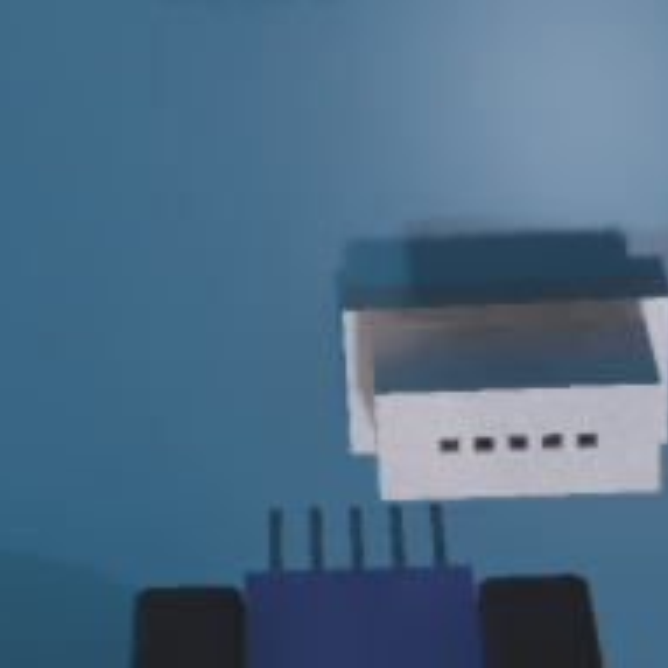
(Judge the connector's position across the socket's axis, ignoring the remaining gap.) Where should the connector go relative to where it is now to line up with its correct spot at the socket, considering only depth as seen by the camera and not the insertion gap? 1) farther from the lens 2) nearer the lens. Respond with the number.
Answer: 1
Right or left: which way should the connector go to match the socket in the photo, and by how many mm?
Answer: Right, 12 mm
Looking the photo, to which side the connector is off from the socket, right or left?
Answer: Left
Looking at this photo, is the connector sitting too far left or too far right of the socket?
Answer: It's sitting too far left.
